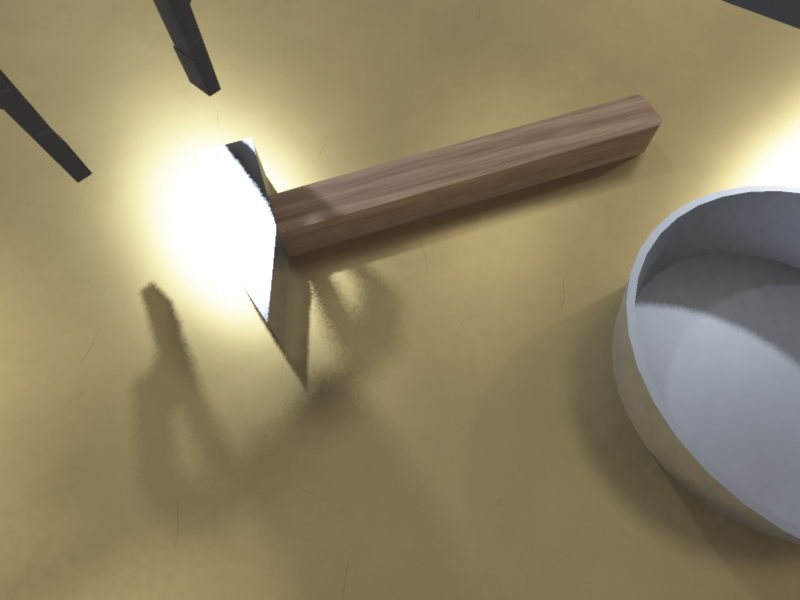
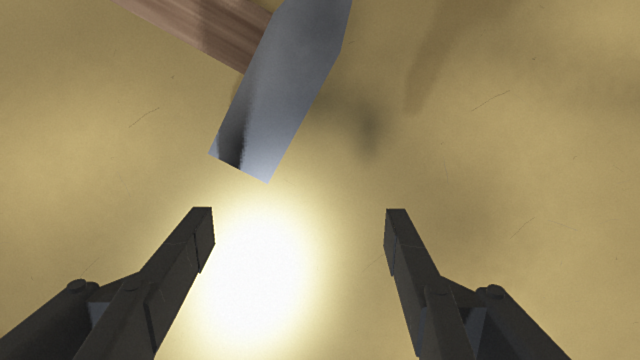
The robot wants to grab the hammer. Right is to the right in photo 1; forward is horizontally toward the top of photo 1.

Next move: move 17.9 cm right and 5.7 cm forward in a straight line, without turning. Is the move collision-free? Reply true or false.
true
